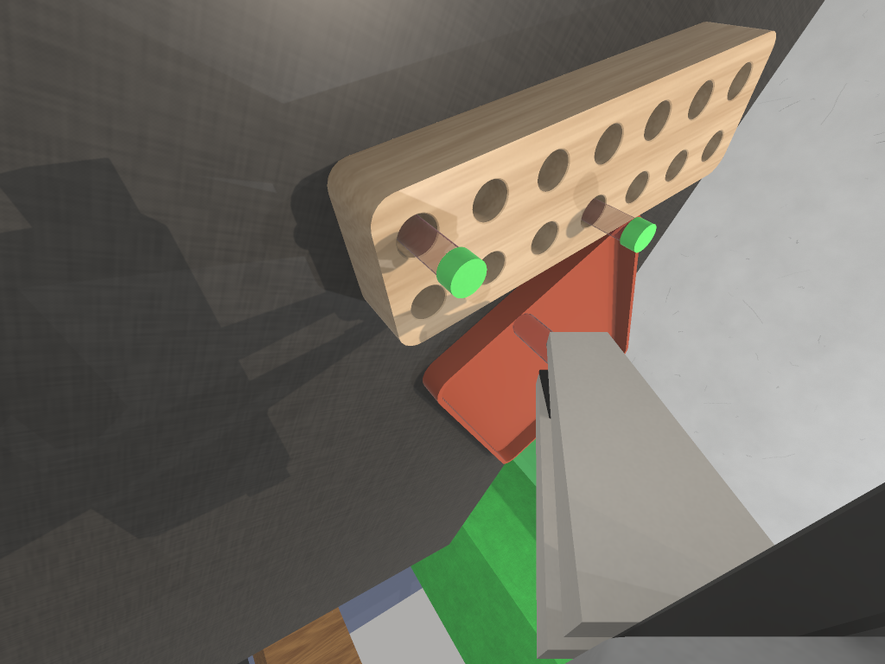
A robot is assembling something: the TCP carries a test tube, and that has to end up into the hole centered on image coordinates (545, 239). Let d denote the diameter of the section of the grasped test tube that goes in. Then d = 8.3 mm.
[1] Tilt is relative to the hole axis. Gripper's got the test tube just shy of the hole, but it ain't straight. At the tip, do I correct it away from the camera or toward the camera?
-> Toward

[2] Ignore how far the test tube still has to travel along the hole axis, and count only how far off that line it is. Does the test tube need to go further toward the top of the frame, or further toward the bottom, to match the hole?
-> Further toward the top

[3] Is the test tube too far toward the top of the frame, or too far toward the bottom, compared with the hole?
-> Too far toward the bottom

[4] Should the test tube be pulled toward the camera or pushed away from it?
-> pushed

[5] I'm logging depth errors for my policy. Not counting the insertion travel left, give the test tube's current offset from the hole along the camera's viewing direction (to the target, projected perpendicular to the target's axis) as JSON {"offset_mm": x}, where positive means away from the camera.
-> {"offset_mm": -1}
